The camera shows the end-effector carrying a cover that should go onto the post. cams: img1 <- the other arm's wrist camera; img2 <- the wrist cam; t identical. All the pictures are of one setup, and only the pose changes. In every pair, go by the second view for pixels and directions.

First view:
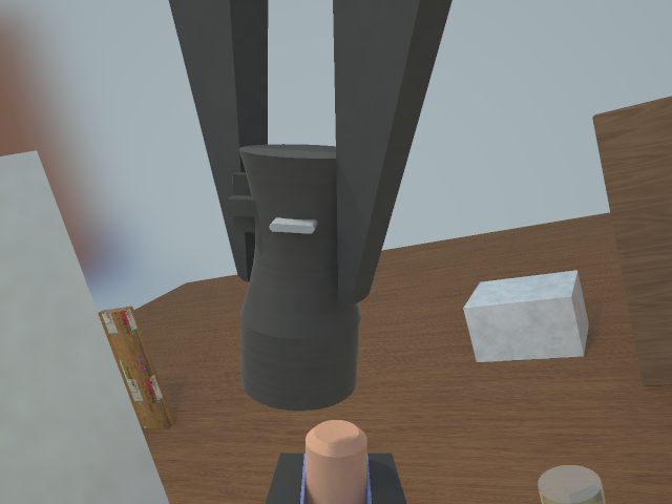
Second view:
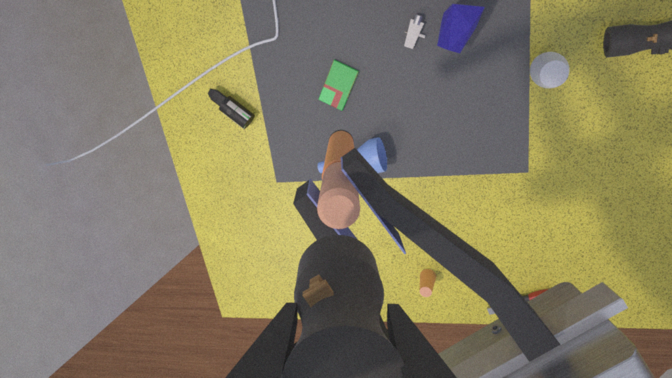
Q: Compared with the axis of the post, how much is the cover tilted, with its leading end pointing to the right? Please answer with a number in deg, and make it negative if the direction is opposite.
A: -2

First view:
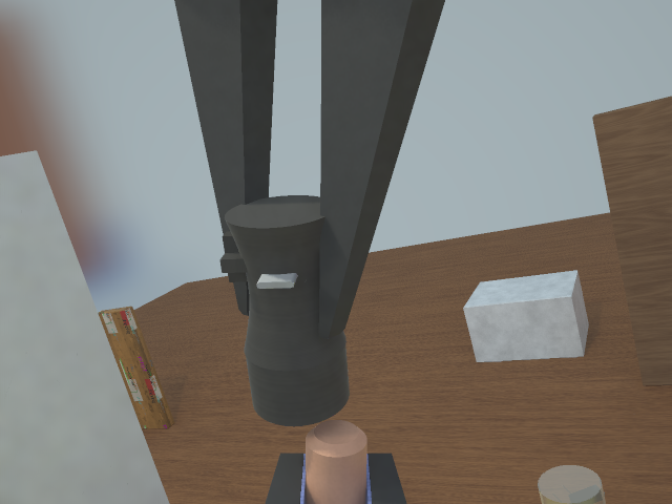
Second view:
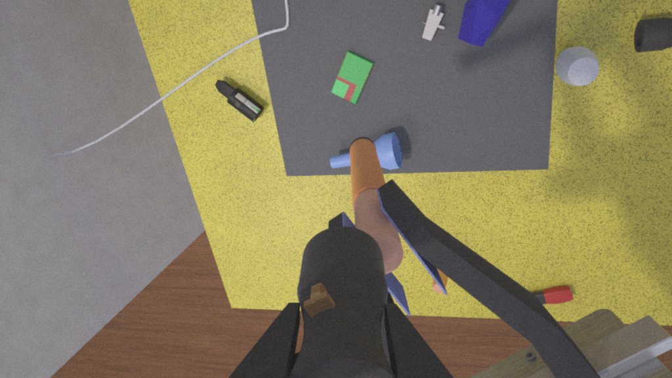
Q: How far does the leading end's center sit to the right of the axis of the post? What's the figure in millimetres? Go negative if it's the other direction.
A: -11.7
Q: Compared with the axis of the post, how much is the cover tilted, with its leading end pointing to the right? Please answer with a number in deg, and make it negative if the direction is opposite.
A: 1

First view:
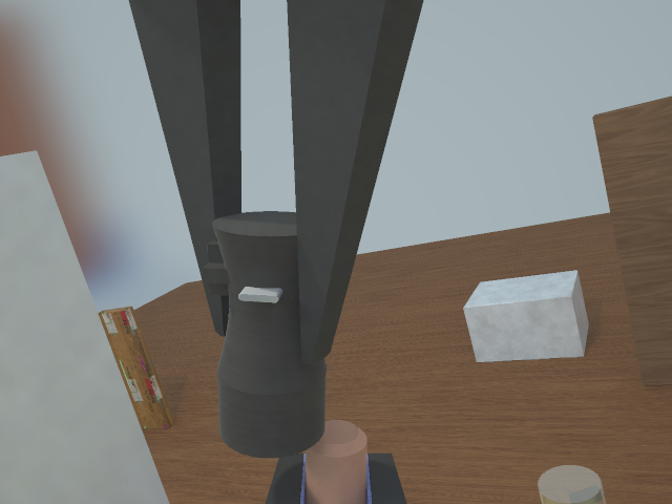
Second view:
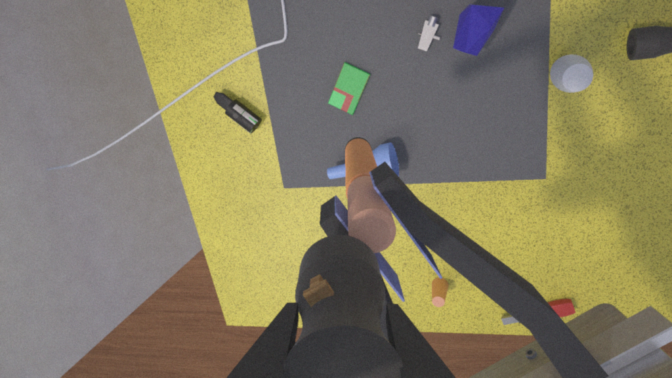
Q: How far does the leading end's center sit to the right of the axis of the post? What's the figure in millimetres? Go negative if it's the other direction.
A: -10.8
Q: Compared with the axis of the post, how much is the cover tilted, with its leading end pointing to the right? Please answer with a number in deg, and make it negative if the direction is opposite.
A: -1

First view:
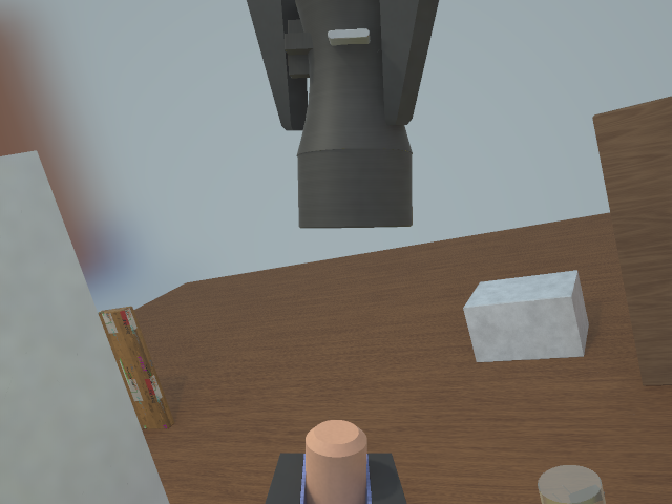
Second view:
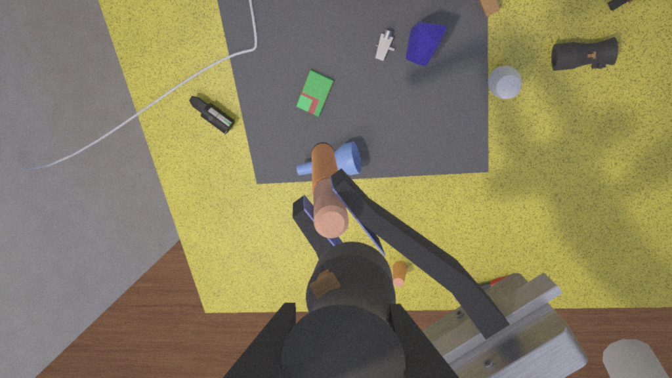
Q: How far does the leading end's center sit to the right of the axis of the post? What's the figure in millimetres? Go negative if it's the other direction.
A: 4.2
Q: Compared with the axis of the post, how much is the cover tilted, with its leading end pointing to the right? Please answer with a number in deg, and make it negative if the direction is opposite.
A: 6

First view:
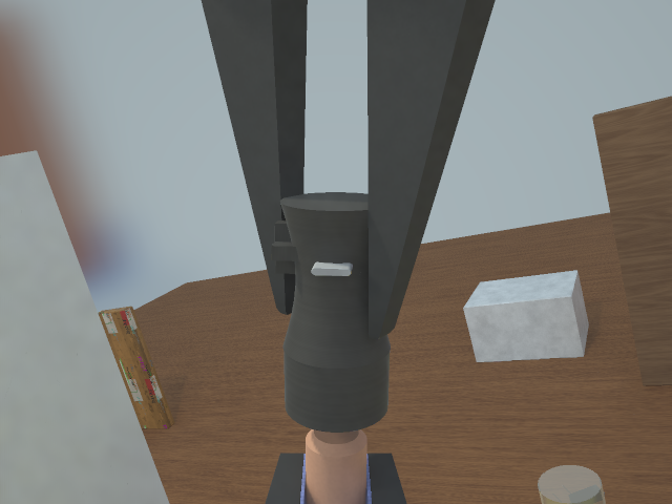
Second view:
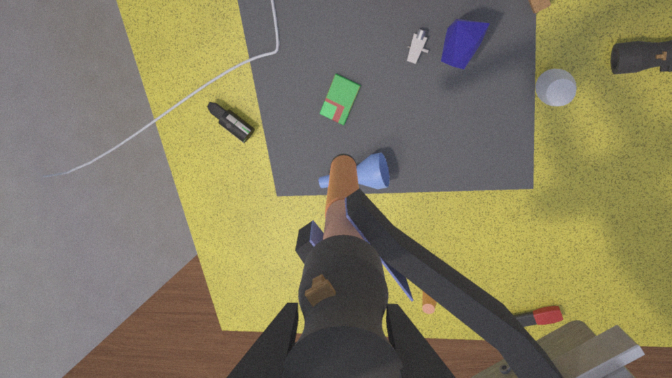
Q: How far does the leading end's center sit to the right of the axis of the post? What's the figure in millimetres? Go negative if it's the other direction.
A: 0.0
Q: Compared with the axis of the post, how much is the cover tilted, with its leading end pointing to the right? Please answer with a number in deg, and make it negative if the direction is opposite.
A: 0
